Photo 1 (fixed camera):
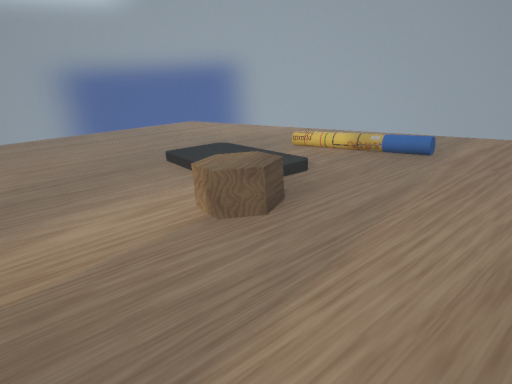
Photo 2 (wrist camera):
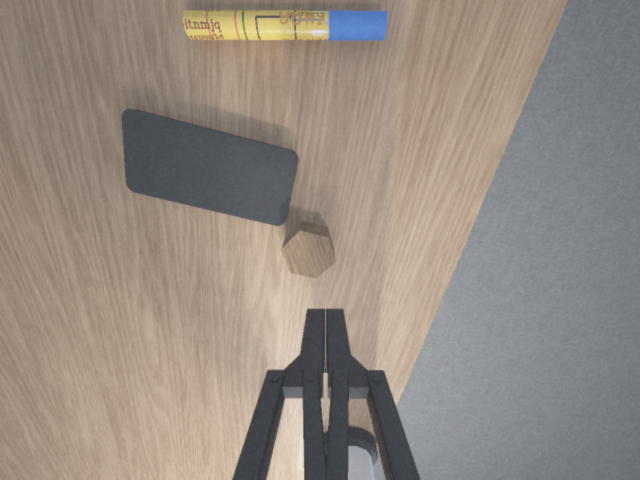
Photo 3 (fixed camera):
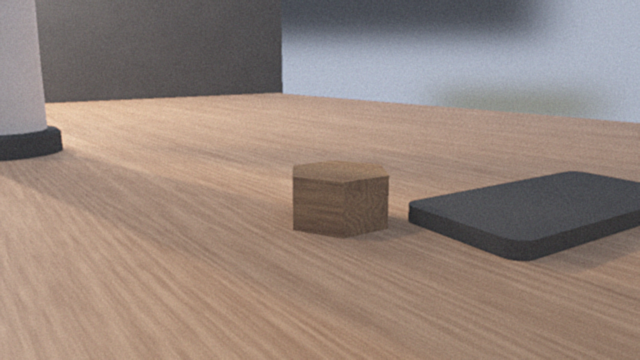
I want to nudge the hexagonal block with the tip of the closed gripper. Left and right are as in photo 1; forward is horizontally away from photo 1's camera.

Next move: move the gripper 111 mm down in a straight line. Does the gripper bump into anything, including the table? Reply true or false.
true
